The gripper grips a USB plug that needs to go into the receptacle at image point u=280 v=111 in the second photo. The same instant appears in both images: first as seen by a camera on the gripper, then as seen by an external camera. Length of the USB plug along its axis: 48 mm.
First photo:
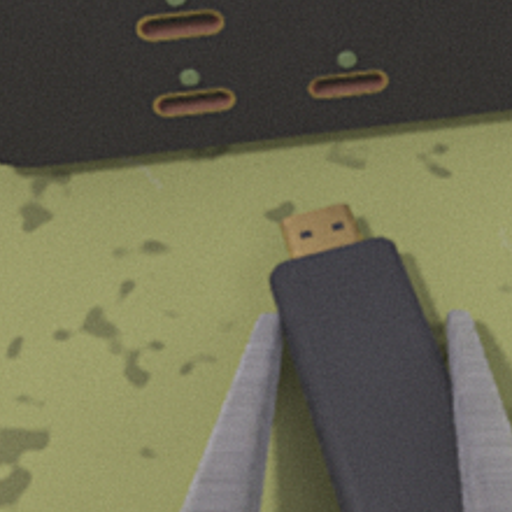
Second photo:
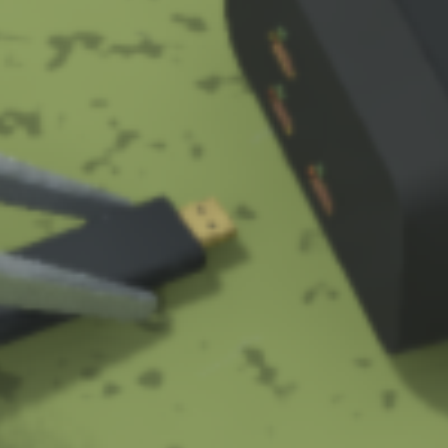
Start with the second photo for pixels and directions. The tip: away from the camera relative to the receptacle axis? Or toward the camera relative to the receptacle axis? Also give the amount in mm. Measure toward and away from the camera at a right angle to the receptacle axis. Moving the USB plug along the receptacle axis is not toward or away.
toward, 3.0 mm
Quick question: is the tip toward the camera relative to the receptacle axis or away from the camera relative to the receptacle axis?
toward
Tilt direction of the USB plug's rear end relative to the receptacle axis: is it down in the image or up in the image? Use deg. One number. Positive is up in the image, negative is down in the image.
-6
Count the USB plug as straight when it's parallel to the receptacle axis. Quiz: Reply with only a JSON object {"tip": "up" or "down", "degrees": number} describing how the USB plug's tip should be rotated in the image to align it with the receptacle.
{"tip": "down", "degrees": 6}
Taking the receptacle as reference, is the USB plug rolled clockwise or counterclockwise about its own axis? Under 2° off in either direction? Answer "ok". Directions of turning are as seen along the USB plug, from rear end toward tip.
ok
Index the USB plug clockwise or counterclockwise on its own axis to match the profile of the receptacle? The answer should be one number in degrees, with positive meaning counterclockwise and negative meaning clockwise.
0
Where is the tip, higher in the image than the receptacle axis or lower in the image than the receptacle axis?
lower
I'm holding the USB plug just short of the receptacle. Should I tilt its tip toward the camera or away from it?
Toward the camera.
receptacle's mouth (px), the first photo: (194, 102)
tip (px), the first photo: (314, 215)
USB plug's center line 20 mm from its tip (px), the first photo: (366, 359)
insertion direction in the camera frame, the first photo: [-0.16, -0.73, 0.67]
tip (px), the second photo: (225, 216)
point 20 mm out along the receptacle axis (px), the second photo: (157, 141)
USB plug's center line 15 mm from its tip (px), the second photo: (137, 249)
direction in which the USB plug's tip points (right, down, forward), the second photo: [0.89, -0.33, 0.32]
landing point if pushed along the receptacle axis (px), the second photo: (306, 196)
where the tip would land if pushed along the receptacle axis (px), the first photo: (301, 130)
